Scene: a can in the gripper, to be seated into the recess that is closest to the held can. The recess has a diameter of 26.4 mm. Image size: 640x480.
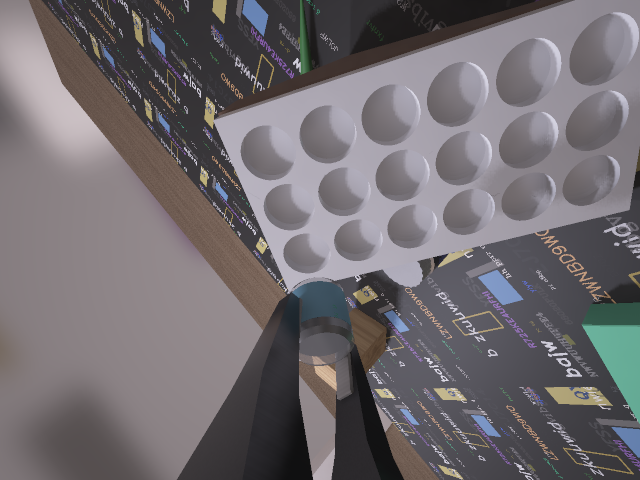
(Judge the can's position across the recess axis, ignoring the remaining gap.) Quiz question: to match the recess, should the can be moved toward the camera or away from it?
Away from it
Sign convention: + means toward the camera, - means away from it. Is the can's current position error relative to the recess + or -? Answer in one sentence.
The error is +.
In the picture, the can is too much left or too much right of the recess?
Too much right
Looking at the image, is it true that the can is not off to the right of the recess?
No
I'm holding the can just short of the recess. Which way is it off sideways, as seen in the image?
Right.
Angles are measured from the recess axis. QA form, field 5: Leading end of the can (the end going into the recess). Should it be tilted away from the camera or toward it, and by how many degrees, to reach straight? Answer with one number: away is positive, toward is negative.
7°
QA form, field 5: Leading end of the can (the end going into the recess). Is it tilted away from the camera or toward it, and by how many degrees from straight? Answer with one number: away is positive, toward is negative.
-7°
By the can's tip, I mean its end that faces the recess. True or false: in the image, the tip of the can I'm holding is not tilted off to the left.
False
